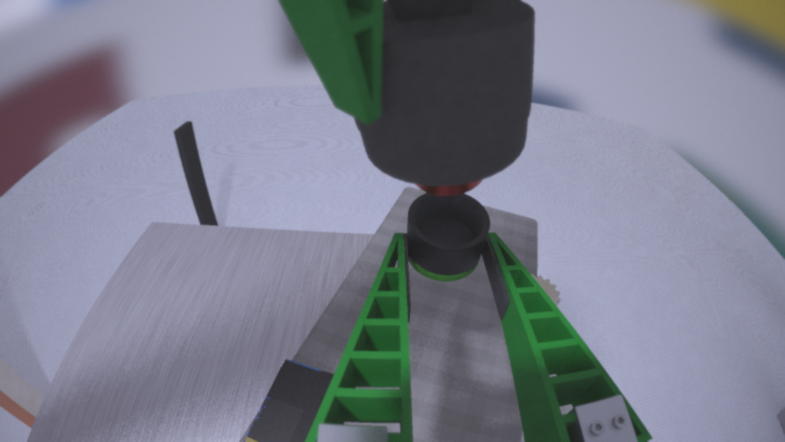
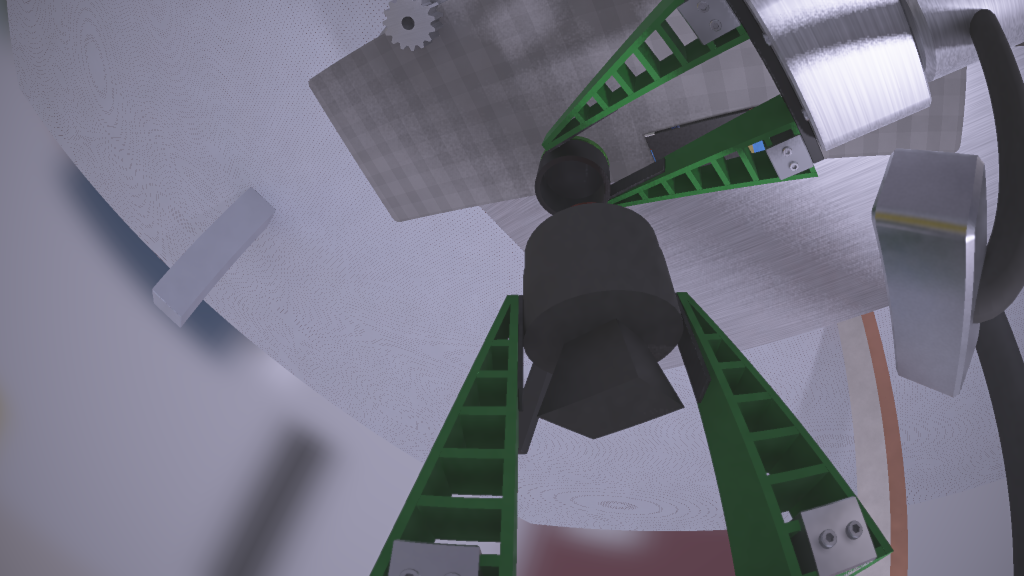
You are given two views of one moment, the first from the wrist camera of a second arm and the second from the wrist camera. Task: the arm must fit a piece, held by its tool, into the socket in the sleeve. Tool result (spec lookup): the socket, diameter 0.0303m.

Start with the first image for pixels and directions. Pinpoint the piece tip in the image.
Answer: (447, 169)
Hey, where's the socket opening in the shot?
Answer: (449, 217)
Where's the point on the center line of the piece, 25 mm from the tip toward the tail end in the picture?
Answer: (442, 107)
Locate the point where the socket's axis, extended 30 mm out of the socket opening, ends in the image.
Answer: (459, 158)
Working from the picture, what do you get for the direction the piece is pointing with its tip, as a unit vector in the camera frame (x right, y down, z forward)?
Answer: [0.18, 0.65, 0.74]
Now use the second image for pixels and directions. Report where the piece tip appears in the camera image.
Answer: (587, 227)
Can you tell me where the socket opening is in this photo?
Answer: (572, 189)
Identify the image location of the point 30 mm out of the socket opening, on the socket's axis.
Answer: (568, 226)
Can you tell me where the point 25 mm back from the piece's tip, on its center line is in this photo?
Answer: (594, 272)
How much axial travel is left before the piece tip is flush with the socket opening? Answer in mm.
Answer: 29 mm
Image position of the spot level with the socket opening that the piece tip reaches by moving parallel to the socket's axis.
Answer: (588, 190)
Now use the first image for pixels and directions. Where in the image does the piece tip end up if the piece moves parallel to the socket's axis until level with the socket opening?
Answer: (439, 227)
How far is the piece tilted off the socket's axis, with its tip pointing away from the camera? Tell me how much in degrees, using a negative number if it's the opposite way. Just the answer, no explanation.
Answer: 5
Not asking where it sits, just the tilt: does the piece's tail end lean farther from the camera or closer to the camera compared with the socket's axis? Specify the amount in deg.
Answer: 5° closer
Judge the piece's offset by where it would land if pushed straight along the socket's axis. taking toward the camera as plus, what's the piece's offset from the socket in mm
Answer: +7 mm
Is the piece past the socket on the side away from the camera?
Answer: No
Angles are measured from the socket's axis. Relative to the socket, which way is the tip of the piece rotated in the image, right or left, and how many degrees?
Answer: Right, 9 degrees
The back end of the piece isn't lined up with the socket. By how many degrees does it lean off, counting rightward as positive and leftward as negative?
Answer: -9°
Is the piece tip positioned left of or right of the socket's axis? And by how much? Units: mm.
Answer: 3 mm left
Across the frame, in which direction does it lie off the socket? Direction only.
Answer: left
